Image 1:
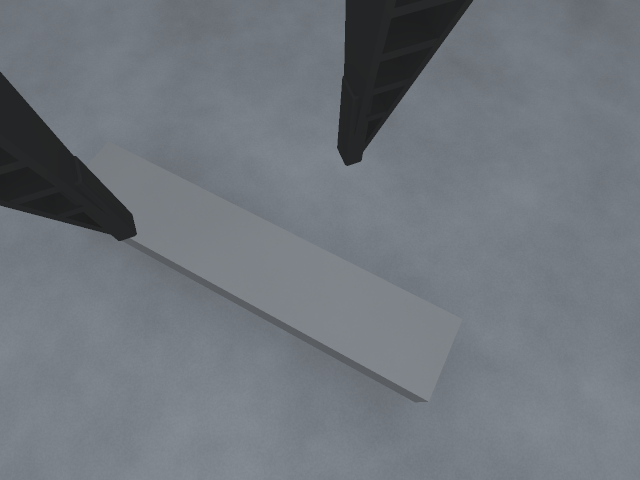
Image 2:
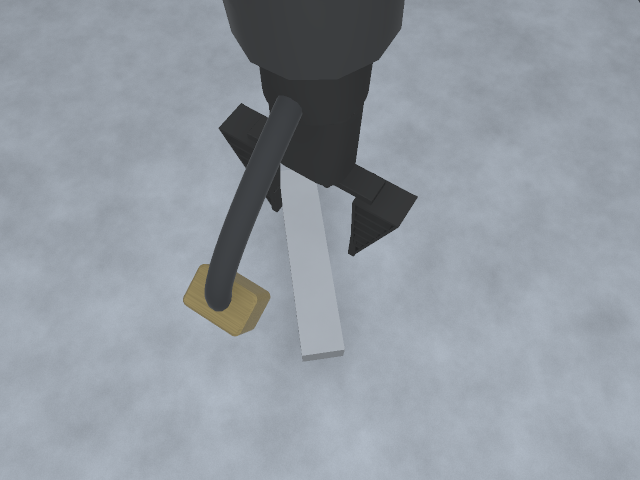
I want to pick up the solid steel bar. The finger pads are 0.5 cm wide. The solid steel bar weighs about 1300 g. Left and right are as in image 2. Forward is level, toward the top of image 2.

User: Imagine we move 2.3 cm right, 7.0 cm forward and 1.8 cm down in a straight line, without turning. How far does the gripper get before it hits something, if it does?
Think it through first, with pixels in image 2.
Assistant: Path of the gripper's tip: (314, 229) to (340, 168)
Height above the table: 8.0 cm to 6.3 cm
Nothing is in the way.
Answer: All the way
